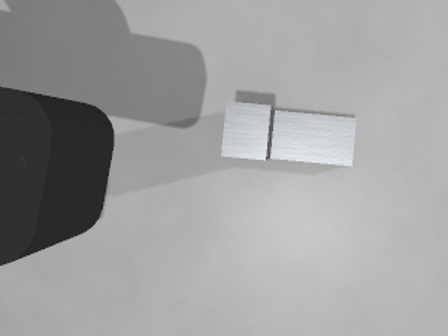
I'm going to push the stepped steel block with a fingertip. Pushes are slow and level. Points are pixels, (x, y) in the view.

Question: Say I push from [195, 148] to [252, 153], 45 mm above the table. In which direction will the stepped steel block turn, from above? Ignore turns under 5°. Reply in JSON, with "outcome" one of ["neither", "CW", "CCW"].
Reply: {"outcome": "CCW"}
